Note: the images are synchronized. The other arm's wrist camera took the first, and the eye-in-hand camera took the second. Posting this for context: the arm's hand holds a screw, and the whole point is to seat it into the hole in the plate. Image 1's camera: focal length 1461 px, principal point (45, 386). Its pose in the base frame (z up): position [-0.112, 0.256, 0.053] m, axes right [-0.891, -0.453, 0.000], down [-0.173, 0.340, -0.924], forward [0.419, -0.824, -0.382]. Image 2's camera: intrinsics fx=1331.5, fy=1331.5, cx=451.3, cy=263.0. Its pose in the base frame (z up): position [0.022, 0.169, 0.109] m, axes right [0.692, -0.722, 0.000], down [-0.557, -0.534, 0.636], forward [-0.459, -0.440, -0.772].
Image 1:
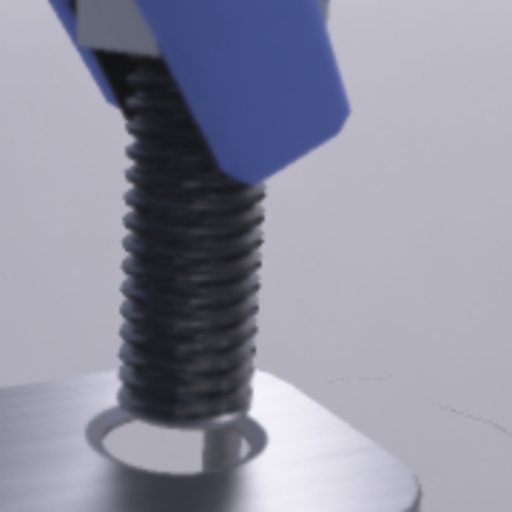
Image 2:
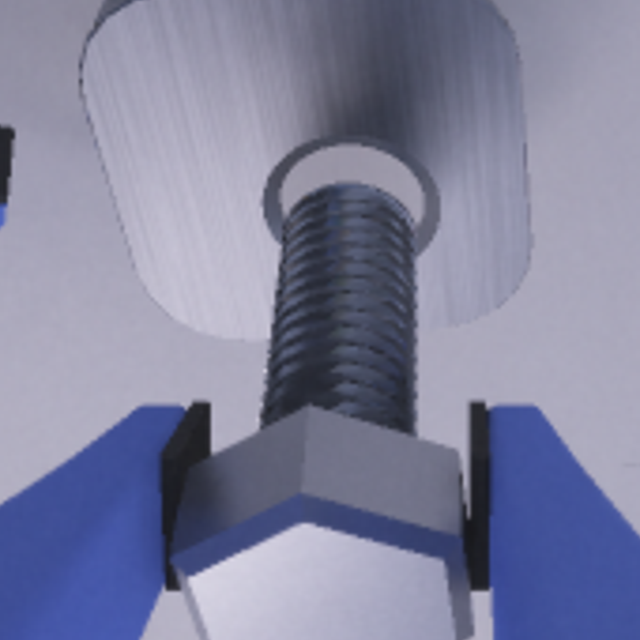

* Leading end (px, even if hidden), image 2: (350, 232)
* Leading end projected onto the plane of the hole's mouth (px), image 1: (183, 433)
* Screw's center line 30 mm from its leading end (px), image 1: (197, 146)
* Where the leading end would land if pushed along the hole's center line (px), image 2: (351, 214)

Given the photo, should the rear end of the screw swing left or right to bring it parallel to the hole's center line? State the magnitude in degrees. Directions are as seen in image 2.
Left, 1 degree

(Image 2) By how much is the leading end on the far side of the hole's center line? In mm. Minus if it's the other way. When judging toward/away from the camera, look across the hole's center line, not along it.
1

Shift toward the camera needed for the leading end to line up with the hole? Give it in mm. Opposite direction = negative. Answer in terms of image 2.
1
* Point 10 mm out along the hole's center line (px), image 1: (179, 353)
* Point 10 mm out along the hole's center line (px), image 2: (346, 262)
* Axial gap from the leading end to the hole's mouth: 3 mm
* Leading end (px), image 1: (184, 405)
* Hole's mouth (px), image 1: (176, 434)
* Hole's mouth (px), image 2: (351, 208)

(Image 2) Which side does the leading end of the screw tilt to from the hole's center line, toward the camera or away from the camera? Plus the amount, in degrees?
Toward, 1 degree
